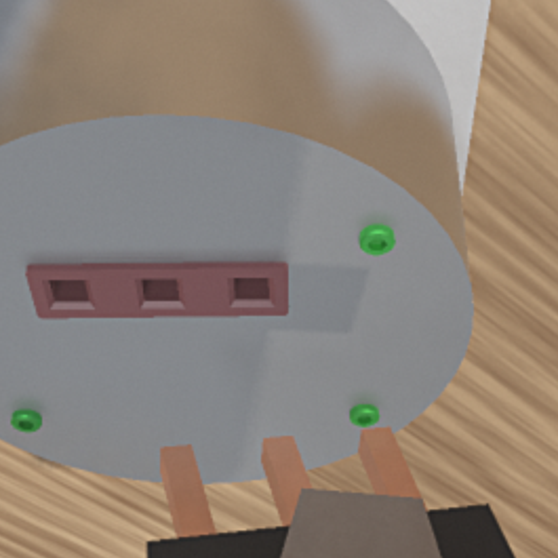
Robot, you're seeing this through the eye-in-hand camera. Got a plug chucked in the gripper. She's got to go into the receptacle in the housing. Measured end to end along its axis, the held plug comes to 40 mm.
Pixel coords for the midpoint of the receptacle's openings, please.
[160, 293]

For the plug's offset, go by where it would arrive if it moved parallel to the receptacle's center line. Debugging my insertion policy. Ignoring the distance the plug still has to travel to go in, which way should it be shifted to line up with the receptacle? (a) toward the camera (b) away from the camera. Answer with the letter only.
b

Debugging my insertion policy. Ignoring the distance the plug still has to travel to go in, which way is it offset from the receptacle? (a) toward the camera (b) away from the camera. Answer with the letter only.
a

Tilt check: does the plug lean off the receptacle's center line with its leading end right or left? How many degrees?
left, 12 degrees

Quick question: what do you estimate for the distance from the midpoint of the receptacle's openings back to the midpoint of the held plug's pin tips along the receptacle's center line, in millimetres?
28.3 mm

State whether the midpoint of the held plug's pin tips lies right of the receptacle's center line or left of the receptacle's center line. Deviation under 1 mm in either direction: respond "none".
right

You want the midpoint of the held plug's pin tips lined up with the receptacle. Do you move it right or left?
left

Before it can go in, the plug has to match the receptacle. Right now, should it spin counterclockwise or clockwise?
counterclockwise

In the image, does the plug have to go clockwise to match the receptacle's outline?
No.

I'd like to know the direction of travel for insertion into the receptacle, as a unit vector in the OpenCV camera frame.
[-0.04, -0.86, 0.50]

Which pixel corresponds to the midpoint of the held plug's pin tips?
[276, 448]

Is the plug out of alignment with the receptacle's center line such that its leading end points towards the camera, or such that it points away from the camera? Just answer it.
away

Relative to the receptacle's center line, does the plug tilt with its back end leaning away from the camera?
no

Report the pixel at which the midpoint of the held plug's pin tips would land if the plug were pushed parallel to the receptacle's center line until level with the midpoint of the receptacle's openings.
[274, 263]

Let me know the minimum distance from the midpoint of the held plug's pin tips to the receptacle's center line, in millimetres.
16.2 mm
